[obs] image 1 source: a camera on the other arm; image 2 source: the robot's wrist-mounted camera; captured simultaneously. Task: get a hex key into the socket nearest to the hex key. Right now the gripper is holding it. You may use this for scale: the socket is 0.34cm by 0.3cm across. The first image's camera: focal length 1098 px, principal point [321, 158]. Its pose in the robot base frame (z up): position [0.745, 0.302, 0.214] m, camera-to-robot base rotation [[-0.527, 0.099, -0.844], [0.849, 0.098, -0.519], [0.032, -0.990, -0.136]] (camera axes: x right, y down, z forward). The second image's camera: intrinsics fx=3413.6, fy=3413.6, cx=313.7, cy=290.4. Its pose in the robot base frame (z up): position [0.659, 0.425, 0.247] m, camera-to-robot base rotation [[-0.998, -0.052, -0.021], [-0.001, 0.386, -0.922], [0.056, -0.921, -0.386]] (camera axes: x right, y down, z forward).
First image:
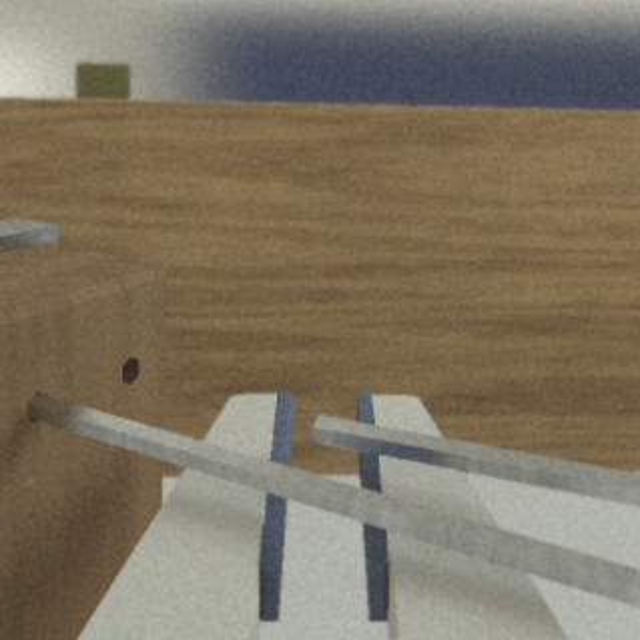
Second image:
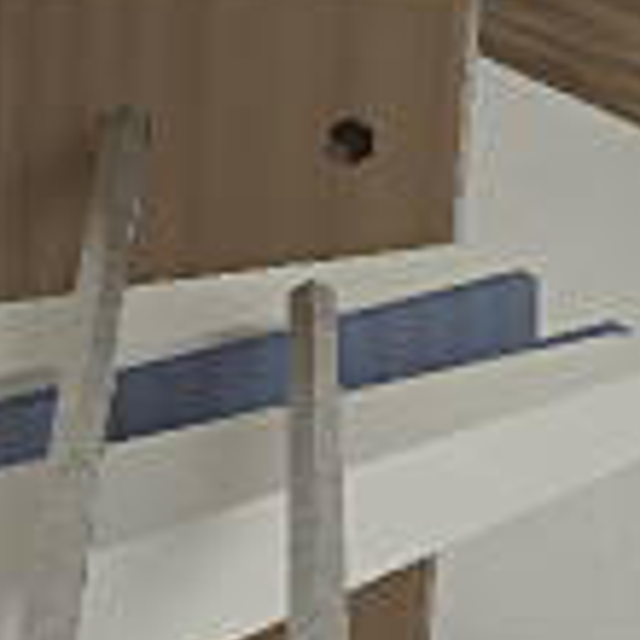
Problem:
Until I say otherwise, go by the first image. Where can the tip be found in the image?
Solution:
[319, 428]

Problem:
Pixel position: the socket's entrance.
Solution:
[130, 370]

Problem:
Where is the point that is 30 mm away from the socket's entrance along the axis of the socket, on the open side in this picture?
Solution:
[357, 430]

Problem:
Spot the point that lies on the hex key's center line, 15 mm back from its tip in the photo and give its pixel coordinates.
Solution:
[456, 455]

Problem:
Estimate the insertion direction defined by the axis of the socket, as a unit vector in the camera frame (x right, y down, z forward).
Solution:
[-0.85, -0.10, 0.52]

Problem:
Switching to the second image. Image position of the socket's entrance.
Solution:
[350, 142]

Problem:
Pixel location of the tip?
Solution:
[312, 302]

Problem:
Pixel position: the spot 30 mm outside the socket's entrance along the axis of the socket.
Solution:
[355, 329]

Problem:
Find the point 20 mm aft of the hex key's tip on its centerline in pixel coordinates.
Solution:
[314, 432]

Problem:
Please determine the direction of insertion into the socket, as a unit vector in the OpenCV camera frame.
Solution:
[0.00, -0.39, 0.92]

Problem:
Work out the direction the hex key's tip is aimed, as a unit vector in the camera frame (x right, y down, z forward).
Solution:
[-0.01, -0.33, 0.94]

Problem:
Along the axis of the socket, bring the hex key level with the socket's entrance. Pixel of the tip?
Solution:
[312, 137]

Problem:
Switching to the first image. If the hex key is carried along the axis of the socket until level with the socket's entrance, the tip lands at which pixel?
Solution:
[116, 374]

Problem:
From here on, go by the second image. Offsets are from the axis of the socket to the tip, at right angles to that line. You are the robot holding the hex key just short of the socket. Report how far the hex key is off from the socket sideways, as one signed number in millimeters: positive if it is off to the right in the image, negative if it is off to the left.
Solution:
-2.4 mm

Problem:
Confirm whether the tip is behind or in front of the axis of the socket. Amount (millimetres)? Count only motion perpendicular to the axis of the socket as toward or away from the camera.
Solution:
0.4 mm in front

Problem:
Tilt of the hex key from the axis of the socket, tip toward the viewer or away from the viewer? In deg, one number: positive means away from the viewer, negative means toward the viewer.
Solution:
3.6

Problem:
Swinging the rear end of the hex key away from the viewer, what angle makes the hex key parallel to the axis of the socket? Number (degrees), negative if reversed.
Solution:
3.6

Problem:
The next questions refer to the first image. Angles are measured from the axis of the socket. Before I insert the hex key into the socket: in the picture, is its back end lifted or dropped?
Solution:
Lifted

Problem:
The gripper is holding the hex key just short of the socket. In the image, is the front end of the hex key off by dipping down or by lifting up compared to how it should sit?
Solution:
down
